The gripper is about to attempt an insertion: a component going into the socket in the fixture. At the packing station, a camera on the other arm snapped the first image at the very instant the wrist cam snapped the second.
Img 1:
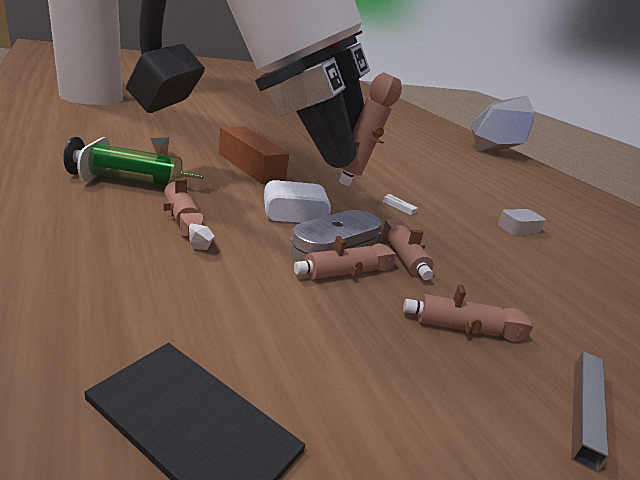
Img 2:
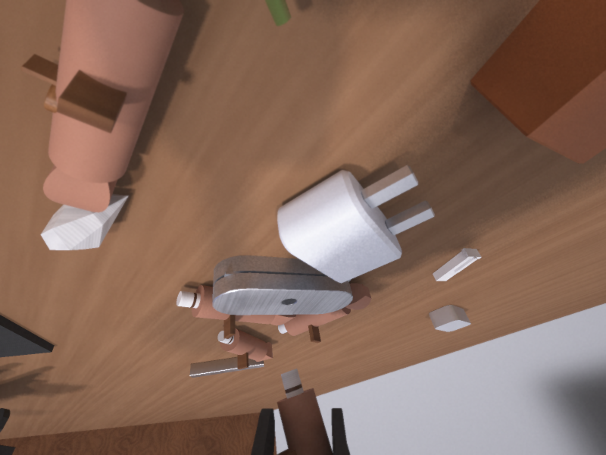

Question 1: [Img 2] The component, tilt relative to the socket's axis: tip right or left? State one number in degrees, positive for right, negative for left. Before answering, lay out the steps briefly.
Tip at [288, 371]
20 mm back along its center line: [303, 426]
If it were straight, that would be at [295, 429]
The difference has a component of 8.8 px right
At about 2.65 px/mm, that's 8.8 / 2.65 = 3.3 mm
Its back end leans asin(3.3 / 20) = 9° that way, so its tip points left
=> -9
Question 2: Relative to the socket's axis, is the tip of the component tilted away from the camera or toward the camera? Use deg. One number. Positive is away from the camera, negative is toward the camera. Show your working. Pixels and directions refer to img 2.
If it were straight, the component would be seen about 80° from end-on
It's seen about 90° from end-on
Its back end leans 90 - 80 = 10° away from the camera, so its tip points toward the camera
=> -10
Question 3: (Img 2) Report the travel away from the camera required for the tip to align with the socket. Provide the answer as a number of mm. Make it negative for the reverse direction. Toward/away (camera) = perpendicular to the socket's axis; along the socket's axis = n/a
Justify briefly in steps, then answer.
Img 2: tip at [288, 371], socket at [289, 302]
Img 1: tip at [344, 183], socket at [338, 223]
Let g be the gap along the axis, d the offset away from img 2's camera, and s the offset to the right in img 2
s ≈ -3.7 mm
In img 2 it looks 27.6 mm out along the axis: 0.92 g + 0.38 d + 0.01 s = 27.6
In img 1 it looks -1.0 mm across the axis (right is positive): 0.94 d + 0.33 s = -1.0
Solving: g = 29.9 mm, d = 0.2 mm
=> -0.2
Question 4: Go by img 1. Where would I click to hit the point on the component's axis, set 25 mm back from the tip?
[361, 145]
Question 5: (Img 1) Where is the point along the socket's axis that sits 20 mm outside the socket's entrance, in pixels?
[343, 195]
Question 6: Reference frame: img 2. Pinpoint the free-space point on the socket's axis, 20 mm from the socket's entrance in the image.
[294, 345]
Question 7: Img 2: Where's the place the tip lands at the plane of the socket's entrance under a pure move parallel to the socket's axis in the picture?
[281, 303]
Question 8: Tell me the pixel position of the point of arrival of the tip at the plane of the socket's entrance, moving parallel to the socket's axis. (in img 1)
[336, 225]
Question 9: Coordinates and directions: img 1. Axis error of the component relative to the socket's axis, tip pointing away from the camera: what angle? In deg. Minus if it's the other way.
-6
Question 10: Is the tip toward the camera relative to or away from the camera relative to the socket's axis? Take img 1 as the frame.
Toward
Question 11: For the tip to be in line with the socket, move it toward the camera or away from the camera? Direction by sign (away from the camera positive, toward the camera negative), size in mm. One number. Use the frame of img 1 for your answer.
3.6
